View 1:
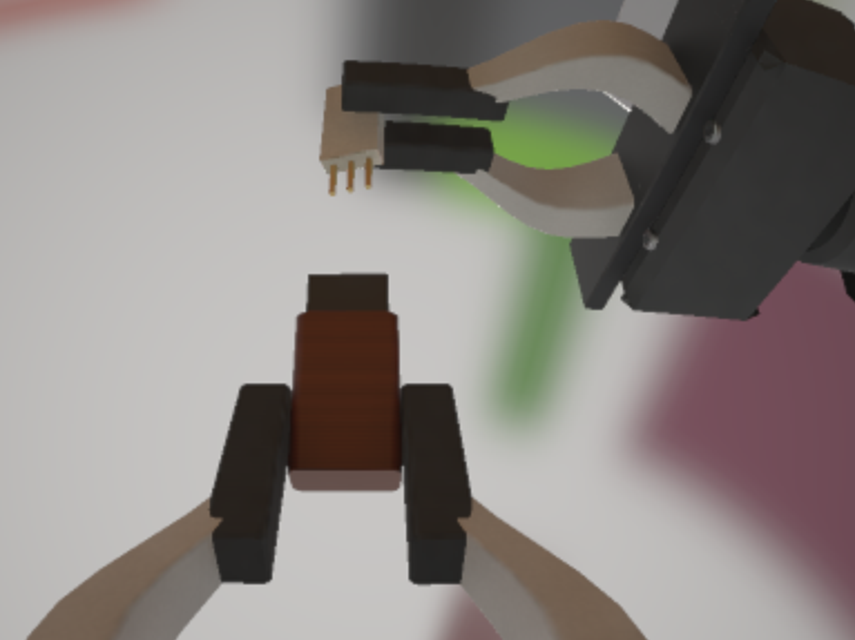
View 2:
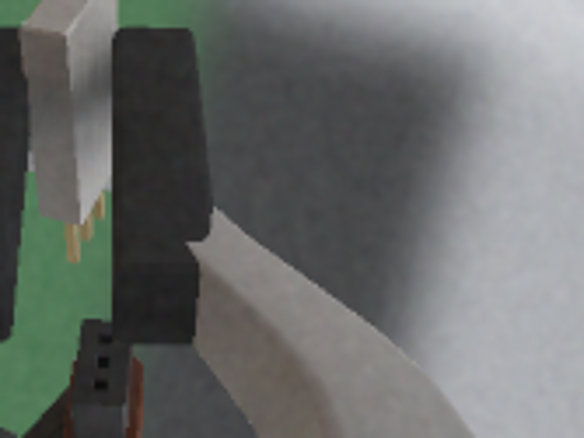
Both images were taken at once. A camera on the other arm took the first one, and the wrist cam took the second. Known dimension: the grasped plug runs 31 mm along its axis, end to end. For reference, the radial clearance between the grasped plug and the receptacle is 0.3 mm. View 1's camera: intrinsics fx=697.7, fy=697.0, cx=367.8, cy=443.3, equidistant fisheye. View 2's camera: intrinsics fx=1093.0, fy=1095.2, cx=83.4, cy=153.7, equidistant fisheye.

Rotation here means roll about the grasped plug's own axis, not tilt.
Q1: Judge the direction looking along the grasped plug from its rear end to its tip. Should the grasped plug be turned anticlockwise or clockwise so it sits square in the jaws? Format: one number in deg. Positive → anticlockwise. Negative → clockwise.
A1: 21

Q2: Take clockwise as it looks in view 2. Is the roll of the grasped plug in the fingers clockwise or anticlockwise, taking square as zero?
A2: clockwise

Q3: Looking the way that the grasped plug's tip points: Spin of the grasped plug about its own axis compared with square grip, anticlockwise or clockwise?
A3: clockwise

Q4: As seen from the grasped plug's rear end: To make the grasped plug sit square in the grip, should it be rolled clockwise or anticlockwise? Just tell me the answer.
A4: anticlockwise
